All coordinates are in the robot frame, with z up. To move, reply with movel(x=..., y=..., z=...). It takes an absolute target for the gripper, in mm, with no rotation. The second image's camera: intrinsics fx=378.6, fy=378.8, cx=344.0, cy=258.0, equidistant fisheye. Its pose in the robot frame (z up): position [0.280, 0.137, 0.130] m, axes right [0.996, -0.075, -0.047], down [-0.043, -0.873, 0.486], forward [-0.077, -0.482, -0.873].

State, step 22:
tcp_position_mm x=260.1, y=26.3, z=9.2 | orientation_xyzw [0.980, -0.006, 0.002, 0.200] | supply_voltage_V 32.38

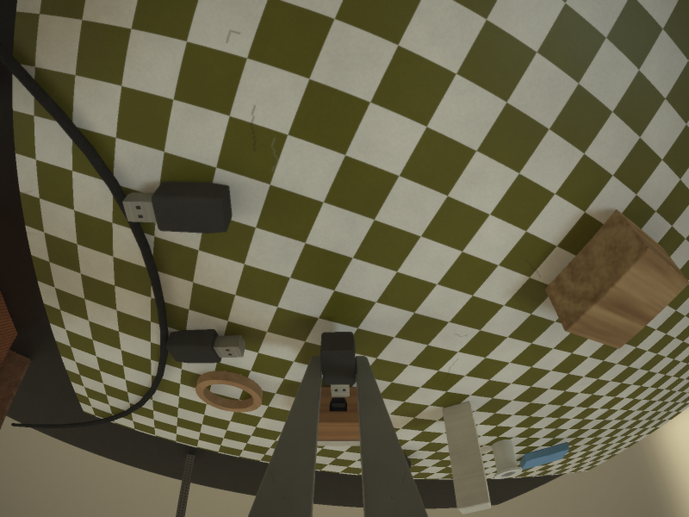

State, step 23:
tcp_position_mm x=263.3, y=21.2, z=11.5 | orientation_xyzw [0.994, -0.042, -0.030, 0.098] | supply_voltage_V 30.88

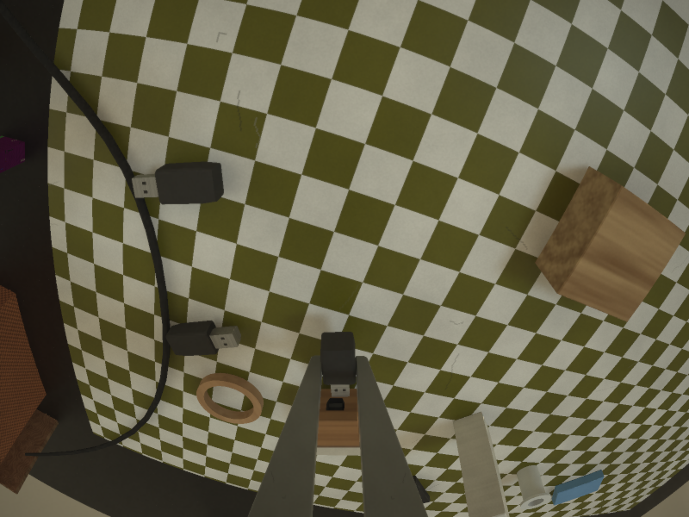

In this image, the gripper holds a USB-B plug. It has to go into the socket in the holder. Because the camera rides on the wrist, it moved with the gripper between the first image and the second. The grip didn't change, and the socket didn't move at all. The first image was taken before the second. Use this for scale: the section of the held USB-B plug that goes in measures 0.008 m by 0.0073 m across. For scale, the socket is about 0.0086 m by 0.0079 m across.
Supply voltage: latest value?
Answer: 30.88 V

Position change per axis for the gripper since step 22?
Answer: x=3.2, y=-5.1, z=2.3

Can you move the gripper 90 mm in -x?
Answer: movel(x=173.3, y=21.2, z=11.5)
